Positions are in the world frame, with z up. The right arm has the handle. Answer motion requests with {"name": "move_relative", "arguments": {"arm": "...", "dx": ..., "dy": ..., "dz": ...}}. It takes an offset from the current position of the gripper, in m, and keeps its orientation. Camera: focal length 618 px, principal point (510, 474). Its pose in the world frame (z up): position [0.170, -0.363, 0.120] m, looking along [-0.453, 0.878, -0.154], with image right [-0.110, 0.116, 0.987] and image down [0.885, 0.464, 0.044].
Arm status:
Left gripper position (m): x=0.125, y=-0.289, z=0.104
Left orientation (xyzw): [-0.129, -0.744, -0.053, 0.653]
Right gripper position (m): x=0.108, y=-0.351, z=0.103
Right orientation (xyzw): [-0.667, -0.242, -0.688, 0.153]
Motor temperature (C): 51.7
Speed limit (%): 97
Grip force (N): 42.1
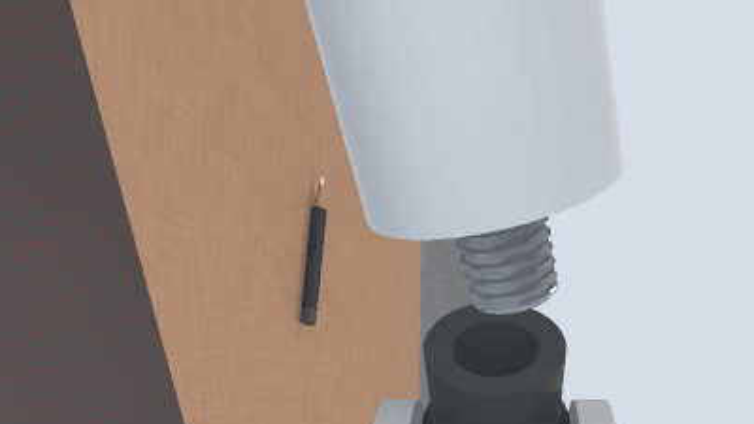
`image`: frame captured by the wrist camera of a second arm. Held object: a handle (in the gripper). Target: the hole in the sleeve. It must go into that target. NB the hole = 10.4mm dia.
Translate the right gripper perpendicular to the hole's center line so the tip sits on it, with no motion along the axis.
{"name": "move_relative", "arguments": {"arm": "right", "dx": 0.000, "dy": 0.000, "dz": -0.002}}

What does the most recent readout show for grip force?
42.1 N
